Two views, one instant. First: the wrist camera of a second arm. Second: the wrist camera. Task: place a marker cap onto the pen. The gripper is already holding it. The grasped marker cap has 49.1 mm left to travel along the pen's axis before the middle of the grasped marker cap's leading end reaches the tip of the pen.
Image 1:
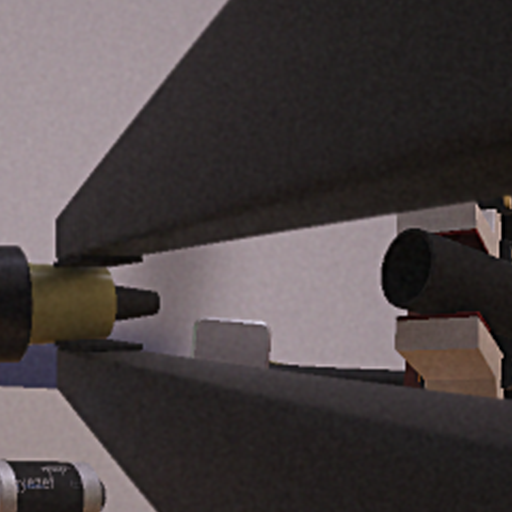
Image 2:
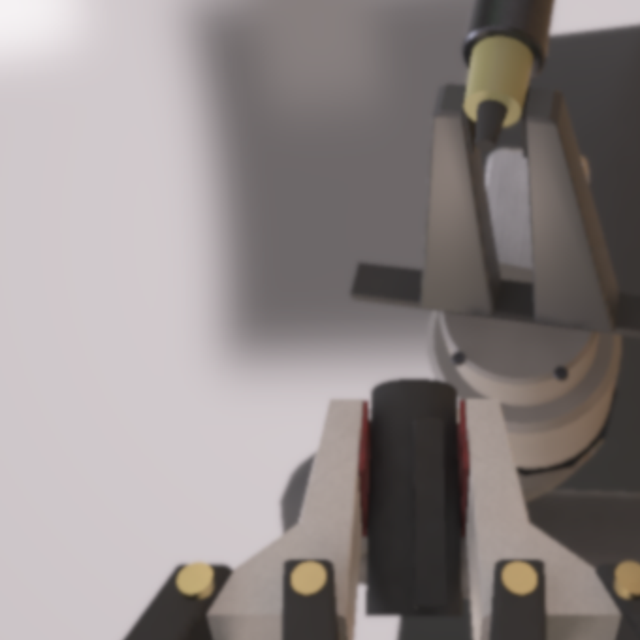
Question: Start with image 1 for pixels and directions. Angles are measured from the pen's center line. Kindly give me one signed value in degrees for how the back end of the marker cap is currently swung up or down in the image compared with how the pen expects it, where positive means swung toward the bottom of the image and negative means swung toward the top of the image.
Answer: +12°
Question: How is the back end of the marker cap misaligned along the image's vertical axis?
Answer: Tilted down
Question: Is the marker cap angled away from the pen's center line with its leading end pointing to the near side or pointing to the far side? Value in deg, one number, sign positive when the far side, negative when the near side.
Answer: 3
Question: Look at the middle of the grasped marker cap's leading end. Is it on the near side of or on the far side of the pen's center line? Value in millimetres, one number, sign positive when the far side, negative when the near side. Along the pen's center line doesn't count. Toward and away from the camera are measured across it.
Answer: -10
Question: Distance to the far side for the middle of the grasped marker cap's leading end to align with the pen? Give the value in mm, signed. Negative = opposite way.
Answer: 10
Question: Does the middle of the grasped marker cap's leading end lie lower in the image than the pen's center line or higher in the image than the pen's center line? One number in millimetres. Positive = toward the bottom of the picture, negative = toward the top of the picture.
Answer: -7
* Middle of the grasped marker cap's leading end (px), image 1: (406, 267)
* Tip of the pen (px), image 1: (155, 303)
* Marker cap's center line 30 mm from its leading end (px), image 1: (499, 297)
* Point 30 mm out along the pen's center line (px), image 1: (299, 301)
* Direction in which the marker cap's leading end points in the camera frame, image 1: [-0.94, -0.20, -0.27]
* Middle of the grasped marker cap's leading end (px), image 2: (414, 389)
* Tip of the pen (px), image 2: (485, 145)
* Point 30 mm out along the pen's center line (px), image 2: (459, 278)
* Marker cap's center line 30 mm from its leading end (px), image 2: (414, 567)
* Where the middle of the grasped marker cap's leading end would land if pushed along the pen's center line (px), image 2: (460, 171)
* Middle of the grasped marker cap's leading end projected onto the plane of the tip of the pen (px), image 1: (181, 262)
